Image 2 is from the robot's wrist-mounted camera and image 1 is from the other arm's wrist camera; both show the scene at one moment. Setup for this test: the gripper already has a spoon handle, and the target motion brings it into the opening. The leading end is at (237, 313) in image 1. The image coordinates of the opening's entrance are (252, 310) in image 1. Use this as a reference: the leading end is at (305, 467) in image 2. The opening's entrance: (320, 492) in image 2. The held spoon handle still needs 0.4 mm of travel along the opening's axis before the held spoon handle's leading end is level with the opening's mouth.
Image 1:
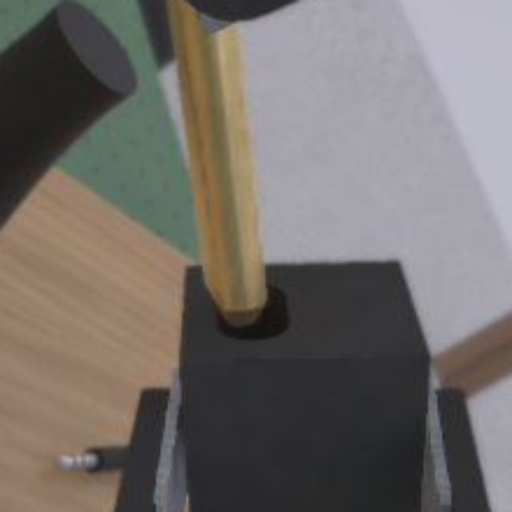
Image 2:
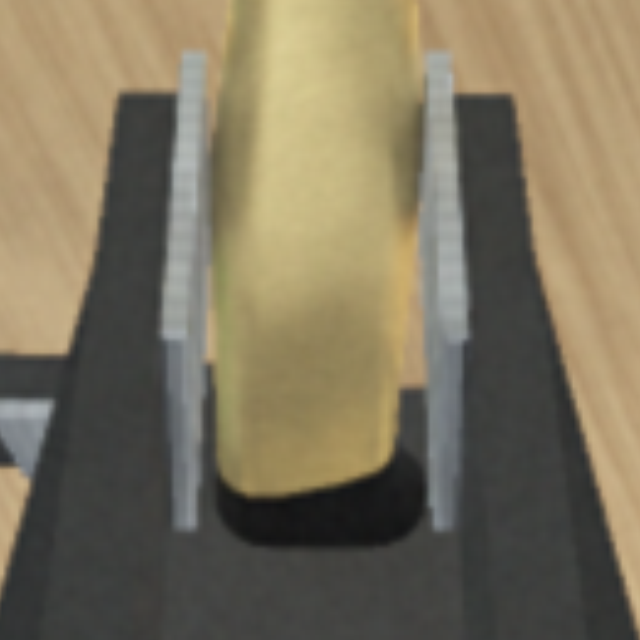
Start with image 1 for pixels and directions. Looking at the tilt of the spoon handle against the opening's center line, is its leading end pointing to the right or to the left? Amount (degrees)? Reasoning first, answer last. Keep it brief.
Leading end at (237, 313)
30 mm back along its center line: (214, 118)
If it were straight, that would be at (230, 118)
The difference has a component of 15.5 px to the left
At about 7.16 px/mm, that's 15.5 / 7.16 = 2.2 mm
Its back end leans asin(2.2 / 30) = 4° that way, so its leading end points to the right
=> right, 4 degrees
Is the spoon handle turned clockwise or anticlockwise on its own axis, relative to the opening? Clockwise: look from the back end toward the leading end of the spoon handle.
anticlockwise
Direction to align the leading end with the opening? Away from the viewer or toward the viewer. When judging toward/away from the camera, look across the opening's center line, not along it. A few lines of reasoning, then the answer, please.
Image 1: leading end at (237, 313), opening at (252, 310)
Image 2: leading end at (305, 467), opening at (320, 492)
Let g be the gap along the axis, d the offset away from image 1's camera, and s the offset to the right in image 1
s ≈ -2.3 mm
In image 1 it looks -0.3 mm out along the axis: 0.9 g + 0.43 d = -0.3
In image 2 it looks -1.5 mm across the axis (right is positive): 1.0 d + 0.01 s = -1.5
Solving: g = 0.4 mm, d = -1.5 mm
=> away
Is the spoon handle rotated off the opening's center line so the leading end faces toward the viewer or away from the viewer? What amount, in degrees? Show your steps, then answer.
If it were straight, the spoon handle would be seen about 64° from end-on
It's seen about 66° from end-on
Its back end leans 66 - 64 = 2° away from the viewer, so its leading end points toward the viewer
=> toward, 2 degrees
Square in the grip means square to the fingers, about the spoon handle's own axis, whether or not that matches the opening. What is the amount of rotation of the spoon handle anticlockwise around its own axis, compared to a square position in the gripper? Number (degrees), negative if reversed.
13
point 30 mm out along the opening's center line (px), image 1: (246, 117)
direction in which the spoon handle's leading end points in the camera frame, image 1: [0.08, 0.85, 0.52]
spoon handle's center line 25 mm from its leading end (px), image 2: (310, 340)
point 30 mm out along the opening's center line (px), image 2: (322, 361)
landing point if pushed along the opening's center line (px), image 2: (305, 469)
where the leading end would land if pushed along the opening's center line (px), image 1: (237, 315)
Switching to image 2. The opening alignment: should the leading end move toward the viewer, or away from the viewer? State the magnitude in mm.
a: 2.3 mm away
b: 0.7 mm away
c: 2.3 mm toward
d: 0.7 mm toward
c
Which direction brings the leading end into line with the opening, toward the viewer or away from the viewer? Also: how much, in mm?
toward, 2.3 mm
